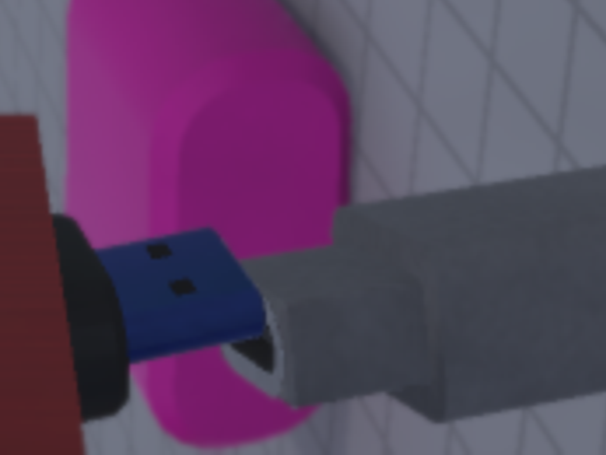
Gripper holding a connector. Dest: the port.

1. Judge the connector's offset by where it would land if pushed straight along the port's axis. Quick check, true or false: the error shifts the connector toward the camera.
True
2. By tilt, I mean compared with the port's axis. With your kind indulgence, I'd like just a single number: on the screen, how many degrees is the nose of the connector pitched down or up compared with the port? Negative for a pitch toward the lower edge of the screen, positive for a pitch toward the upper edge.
+2°
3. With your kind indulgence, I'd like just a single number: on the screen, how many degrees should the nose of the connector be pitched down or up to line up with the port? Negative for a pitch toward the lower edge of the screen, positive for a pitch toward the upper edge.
-2°
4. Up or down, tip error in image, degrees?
Up 2°
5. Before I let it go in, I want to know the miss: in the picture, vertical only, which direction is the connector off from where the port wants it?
Up
